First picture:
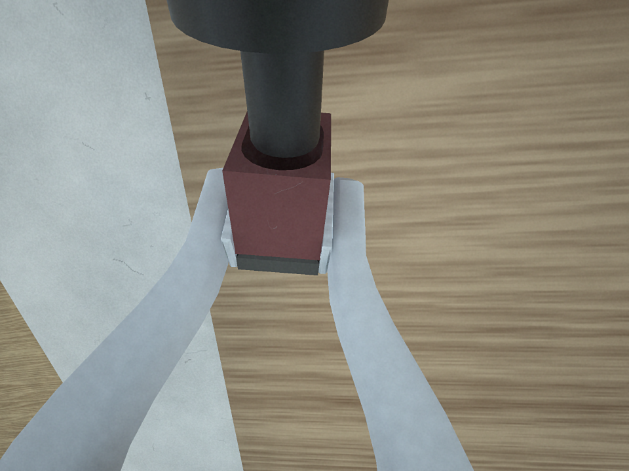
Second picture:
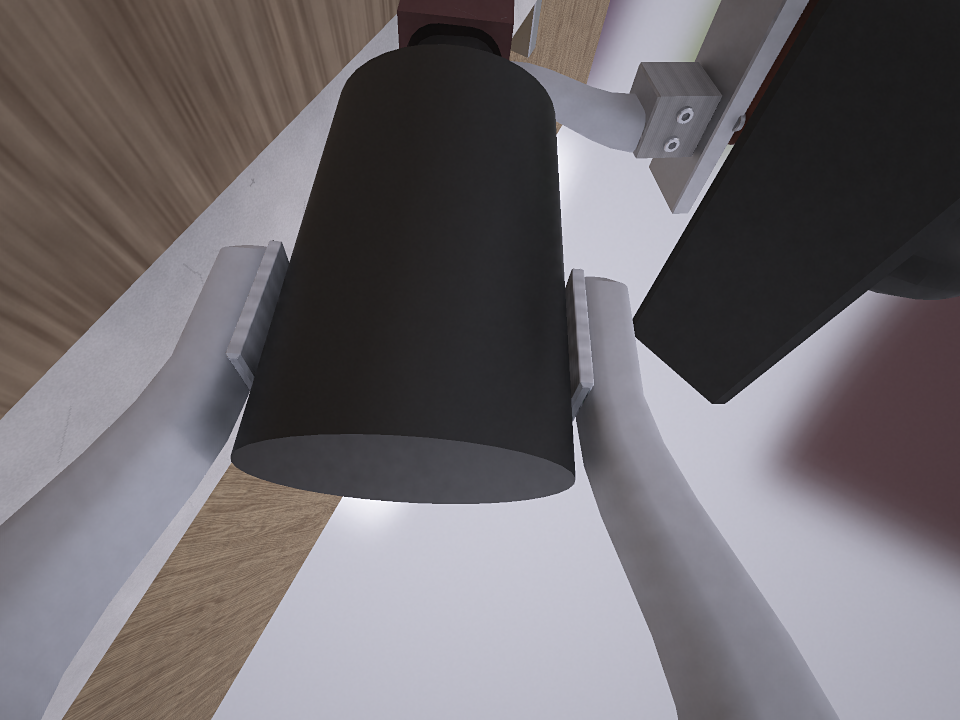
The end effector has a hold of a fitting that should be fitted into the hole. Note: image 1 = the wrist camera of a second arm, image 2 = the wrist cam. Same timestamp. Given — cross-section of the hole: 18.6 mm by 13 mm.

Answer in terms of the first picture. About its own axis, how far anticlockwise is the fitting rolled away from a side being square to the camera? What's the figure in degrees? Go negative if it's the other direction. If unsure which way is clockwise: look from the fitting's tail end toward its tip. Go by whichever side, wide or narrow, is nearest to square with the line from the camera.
-4
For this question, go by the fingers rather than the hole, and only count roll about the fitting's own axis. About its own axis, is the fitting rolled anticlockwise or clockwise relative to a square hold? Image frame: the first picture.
anticlockwise
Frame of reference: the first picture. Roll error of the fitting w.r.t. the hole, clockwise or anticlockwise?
anticlockwise
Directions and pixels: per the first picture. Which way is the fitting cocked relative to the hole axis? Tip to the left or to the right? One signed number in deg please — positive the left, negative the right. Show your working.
Tip at (286, 131)
10 mm back along its center line: (284, 65)
If it were straight, that would be at (286, 65)
The difference has a component of 2.6 px to the left
At about 7.15 px/mm, that's 2.6 / 7.15 = 0.4 mm
Its tail end leans asin(0.4 / 10) = 2° that way, so its tip points to the right
Answer: -2
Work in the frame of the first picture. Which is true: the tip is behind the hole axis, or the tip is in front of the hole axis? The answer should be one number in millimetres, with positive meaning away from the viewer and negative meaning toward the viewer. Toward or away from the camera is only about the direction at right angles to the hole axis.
-0.2
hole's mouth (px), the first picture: (284, 138)
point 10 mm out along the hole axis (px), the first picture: (284, 74)
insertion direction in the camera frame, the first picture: [-0.07, 0.69, 0.72]
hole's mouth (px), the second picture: (454, 61)
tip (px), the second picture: (454, 64)
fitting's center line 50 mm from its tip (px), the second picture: (430, 264)
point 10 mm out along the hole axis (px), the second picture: (450, 90)
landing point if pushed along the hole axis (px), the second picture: (454, 60)
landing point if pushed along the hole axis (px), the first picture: (286, 138)
